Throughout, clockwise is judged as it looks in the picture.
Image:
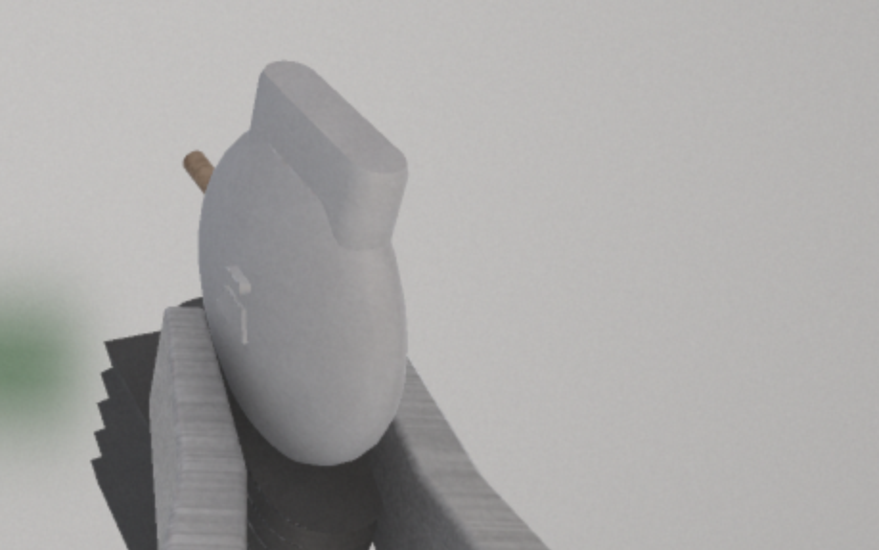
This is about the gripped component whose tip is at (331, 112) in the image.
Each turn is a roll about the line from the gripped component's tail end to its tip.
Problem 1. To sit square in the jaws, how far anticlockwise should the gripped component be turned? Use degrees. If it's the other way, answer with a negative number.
-16

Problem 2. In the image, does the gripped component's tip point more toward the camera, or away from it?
Toward
